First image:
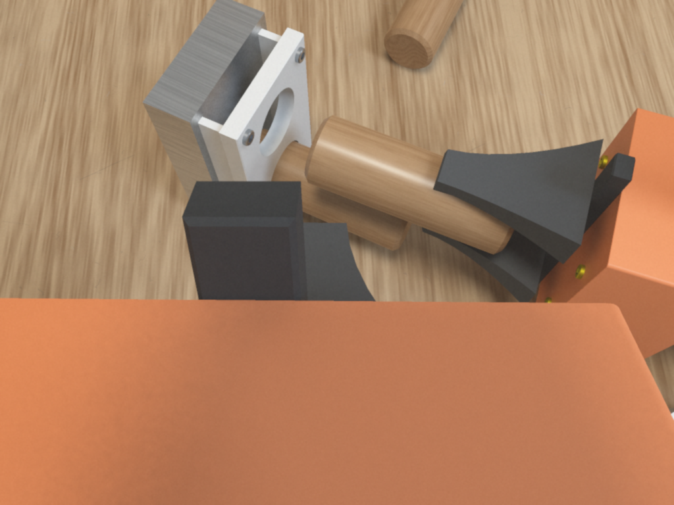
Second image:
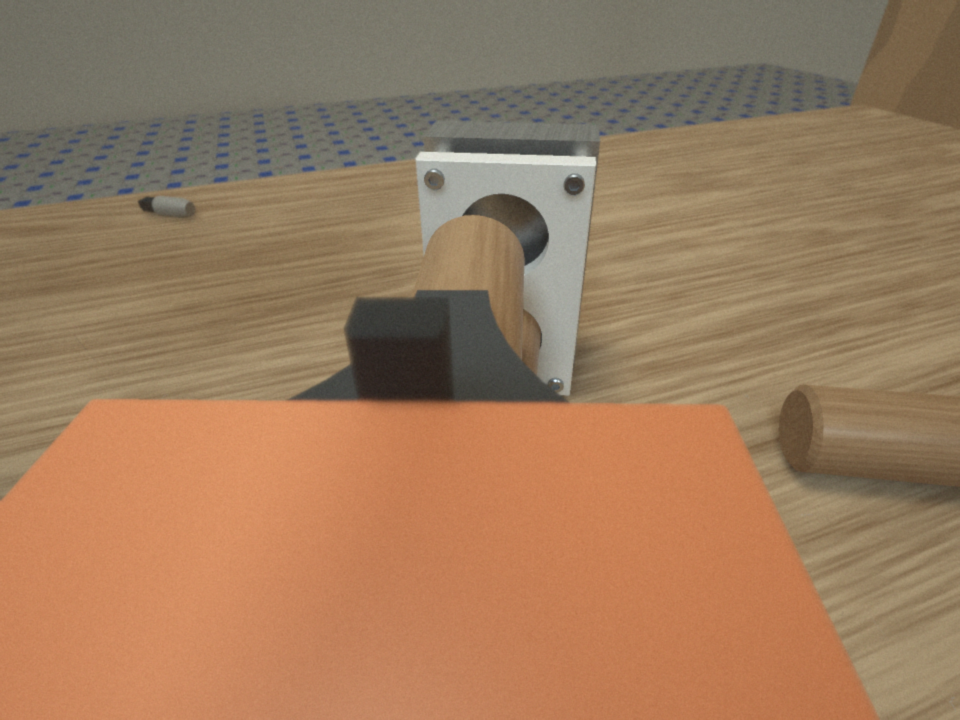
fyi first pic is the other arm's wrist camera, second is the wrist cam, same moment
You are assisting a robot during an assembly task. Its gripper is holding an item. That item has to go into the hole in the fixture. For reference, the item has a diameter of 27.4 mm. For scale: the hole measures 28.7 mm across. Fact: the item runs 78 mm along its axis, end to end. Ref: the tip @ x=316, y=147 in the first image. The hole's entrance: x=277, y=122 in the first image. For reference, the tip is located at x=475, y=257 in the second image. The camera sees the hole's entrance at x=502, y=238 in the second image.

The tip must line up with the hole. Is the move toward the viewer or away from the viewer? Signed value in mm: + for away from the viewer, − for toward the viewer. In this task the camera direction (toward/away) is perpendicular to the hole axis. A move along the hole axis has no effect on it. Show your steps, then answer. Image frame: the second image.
The second image: tip at x=475, y=257, hole at x=502, y=238
The first image: tip at x=316, y=147, hole at x=277, y=122
Let g be the gap along the axis, d the offset away from the second image's camera, and s the offset to the right in the second image
s ≈ -6.1 mm
In the second image it looks 6.9 mm out along the axis: 0.43 g + 0.9 d + 0.04 s = 6.9
In the first image it looks 17.1 mm out along the axis: 0.94 g + 0.23 d + 0.23 s = 17.1
Solving: g = 20.1 mm, d = -1.7 mm
Answer: 1.7

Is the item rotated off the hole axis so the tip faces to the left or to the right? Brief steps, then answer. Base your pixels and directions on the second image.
Tip at x=475, y=257
10 mm back along its center line: x=472, y=276
If it were straight, that would be at x=469, y=274
The difference has a component of 3.0 px to the right
At about 3.78 px/mm, that's 3.0 / 3.78 = 0.8 mm
Its back end leans asin(0.8 / 10) = 5° that way, so its tip points to the left
Answer: Left

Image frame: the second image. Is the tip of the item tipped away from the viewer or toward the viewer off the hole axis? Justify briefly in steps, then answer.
Tip at x=475, y=257
10 mm back along its center line: x=472, y=276
If it were straight, that would be at x=469, y=274
The difference has a component of 1.2 px away from the viewer
At about 3.3 px/mm, that's 1.2 / 3.3 = 0.4 mm
Its back end leans asin(0.4 / 10) = 2° that way, so its tip points toward the viewer
Answer: Toward

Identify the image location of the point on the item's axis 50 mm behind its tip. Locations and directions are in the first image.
x=440, y=194

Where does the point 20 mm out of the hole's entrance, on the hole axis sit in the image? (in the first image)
x=322, y=141

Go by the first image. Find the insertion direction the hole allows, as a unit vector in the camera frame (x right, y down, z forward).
[-0.90, -0.40, 0.17]

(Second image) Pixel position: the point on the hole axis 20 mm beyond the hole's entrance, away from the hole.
x=494, y=269

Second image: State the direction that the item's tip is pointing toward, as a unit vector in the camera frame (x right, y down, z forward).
[0.08, -0.65, 0.75]

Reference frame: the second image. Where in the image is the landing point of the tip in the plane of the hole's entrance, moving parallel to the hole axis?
x=485, y=228

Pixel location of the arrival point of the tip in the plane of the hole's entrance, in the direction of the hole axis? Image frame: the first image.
x=270, y=128

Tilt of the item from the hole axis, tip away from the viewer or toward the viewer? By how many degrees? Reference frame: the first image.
Toward, 5°

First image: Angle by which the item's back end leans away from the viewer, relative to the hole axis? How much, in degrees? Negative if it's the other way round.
5
